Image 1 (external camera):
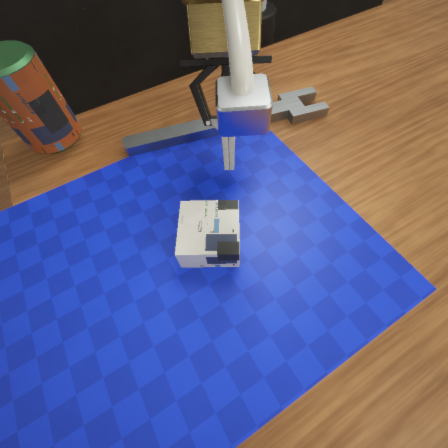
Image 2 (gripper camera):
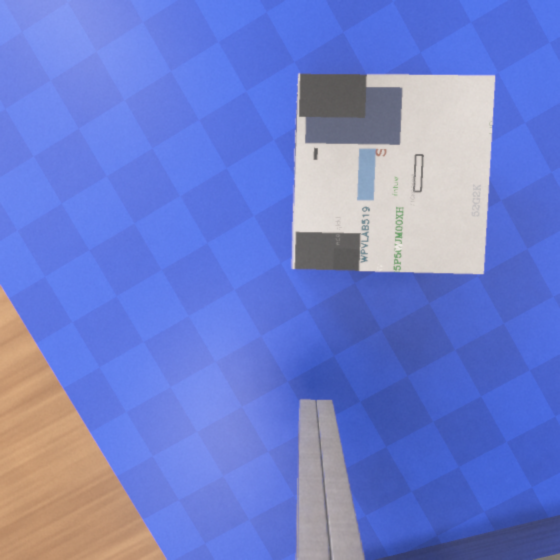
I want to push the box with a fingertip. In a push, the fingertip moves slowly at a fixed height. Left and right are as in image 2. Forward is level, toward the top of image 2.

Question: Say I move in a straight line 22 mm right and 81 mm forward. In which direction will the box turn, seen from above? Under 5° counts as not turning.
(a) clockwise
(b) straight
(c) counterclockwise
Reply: b

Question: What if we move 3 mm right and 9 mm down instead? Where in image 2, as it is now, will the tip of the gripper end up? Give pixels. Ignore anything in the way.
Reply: (319, 409)
